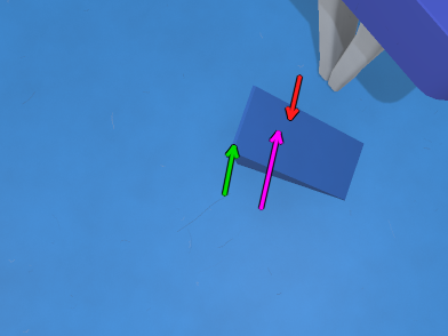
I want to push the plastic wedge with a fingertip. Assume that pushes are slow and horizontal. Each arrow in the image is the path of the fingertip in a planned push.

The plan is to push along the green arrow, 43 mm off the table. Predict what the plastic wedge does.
It slides, and turns clockwise by about 20° (seen from above).
